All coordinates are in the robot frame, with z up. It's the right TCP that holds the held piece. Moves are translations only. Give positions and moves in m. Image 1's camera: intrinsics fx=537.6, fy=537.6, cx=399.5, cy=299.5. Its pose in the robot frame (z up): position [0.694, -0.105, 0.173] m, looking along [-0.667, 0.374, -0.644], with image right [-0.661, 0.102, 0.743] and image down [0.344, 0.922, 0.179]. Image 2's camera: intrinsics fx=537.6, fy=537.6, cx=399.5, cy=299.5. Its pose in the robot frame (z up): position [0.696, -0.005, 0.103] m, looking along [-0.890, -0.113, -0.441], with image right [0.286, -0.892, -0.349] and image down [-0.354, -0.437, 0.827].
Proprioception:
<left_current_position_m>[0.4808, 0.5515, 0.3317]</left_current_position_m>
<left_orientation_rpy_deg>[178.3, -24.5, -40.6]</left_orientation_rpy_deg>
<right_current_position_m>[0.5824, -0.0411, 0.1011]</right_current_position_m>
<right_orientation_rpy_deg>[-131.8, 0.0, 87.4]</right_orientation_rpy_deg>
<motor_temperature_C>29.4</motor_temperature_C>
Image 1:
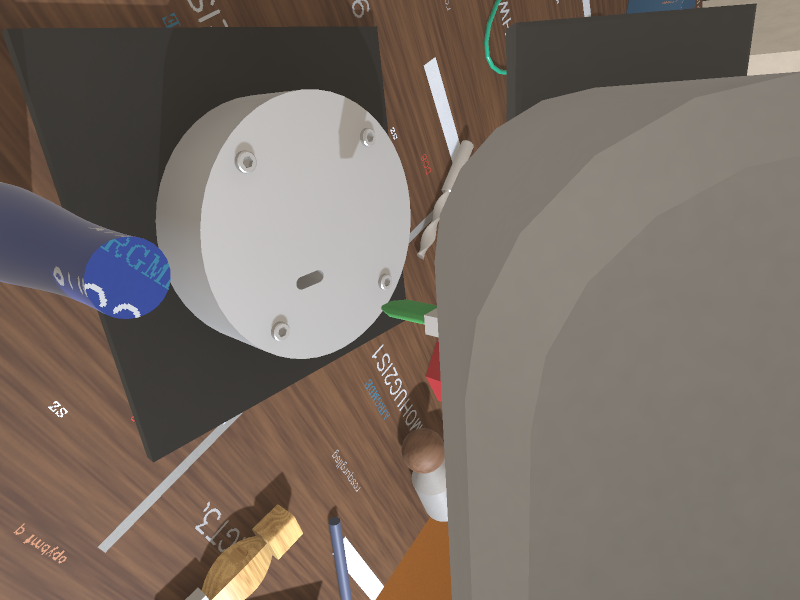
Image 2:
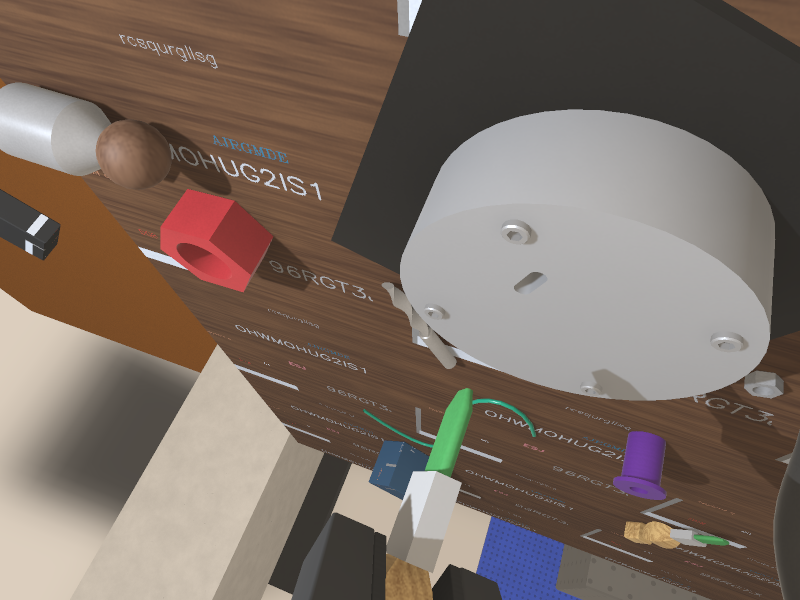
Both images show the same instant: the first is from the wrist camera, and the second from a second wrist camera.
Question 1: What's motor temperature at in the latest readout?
29.4 C
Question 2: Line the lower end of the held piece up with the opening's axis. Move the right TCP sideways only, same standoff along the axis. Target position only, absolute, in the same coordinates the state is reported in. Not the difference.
[0.5875, -0.0464, 0.1011]
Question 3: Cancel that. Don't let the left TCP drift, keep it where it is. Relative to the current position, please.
[0.0000, 0.0000, 0.0000]
